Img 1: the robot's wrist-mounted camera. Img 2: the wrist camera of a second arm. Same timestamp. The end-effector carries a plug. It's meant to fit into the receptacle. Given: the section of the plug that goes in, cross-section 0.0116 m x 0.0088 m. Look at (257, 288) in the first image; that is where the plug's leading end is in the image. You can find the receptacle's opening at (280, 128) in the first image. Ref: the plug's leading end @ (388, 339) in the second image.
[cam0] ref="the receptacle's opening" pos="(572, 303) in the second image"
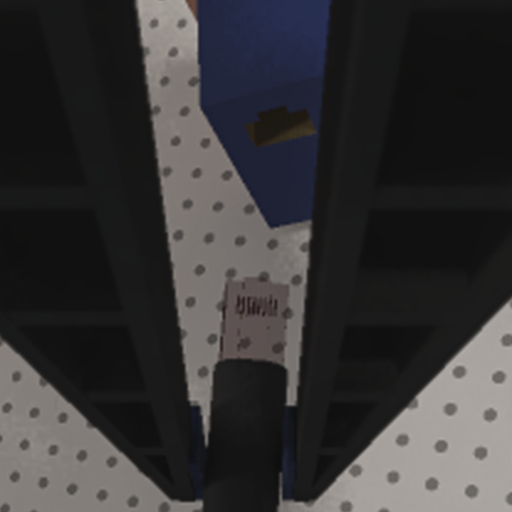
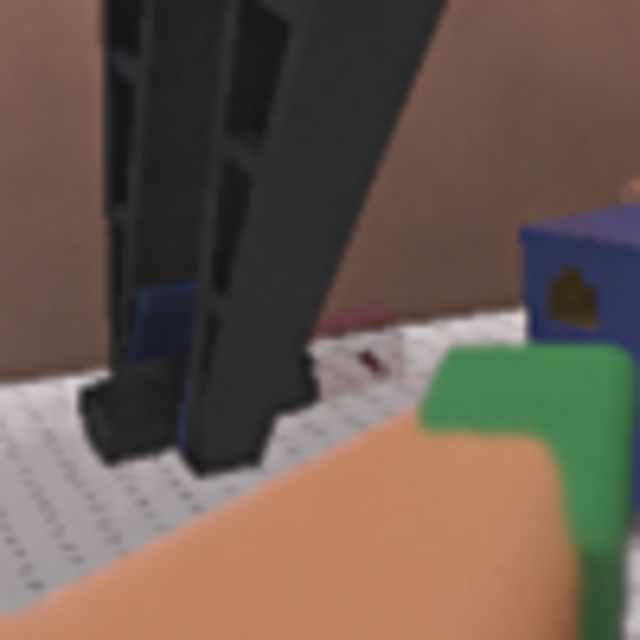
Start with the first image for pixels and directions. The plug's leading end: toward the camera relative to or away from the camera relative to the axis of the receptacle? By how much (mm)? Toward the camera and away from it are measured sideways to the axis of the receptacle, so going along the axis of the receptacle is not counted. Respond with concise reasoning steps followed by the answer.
The first image: tip at (257, 288), receptacle at (280, 128)
The second image: tip at (388, 339), receptacle at (572, 303)
Let g be the gap along the axis, d the offset away from the first image's camera, and s the offset to the right in the first image
s ≈ -5.7 mm
In the first image it looks 26.4 mm out along the axis: 0.79 g + 0.61 d + 0.01 s = 26.4
In the second image it looks -1.3 mm across the axis (down is positive): 0.84 d + 0.54 s = -1.3
Solving: g = 31.9 mm, d = 2.1 mm
Final answer: away, 2.1 mm

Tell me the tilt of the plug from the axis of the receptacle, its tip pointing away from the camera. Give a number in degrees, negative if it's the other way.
-7

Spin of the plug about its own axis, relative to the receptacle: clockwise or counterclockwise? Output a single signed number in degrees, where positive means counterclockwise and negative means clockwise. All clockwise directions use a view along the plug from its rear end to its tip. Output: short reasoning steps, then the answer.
Across its tip, its midline runs from (226, 286) to (288, 290)
Matched to the receptacle, that would run from (227, 290) to (287, 286)
So it's rolled about 19° clockwise
Final answer: -19

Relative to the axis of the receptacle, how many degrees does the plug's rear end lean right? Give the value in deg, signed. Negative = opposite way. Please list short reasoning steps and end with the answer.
Tip at (257, 288)
30 mm back along its center line: (245, 448)
If it were straight, that would be at (264, 443)
The difference has a component of 20.0 px left
At about 5.61 px/mm, that's 20.0 / 5.61 = 3.6 mm
Its rear end leans asin(3.6 / 30) = 7° that way, so its tip points right
Final answer: -7
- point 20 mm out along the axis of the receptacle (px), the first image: (285, 223)
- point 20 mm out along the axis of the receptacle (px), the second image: (474, 327)
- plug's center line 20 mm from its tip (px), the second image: (268, 374)
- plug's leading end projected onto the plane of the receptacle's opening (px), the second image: (547, 300)
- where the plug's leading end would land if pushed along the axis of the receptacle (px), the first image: (250, 137)
